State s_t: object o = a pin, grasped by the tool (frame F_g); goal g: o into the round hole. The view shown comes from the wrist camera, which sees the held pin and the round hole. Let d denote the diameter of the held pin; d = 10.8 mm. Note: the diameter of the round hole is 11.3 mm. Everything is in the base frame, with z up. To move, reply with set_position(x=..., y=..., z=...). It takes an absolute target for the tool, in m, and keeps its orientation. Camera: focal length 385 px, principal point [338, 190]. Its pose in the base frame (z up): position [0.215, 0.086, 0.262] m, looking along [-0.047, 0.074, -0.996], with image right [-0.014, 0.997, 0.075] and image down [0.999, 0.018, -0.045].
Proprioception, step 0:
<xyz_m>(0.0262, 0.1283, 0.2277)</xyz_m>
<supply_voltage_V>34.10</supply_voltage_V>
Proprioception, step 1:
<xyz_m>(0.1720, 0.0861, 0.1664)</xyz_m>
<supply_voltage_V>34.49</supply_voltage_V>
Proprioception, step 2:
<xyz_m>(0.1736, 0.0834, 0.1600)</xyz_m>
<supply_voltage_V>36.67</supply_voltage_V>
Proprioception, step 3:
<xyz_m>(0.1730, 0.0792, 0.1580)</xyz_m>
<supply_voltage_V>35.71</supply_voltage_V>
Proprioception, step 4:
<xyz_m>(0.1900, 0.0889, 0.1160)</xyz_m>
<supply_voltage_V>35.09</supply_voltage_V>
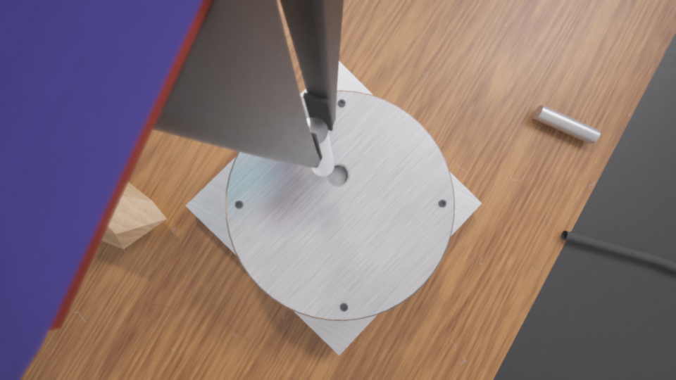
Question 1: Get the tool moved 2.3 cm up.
set_position(x=0.1900, y=0.0889, z=0.1390)
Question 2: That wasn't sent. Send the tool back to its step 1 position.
set_position(x=0.1720, y=0.0861, z=0.1664)
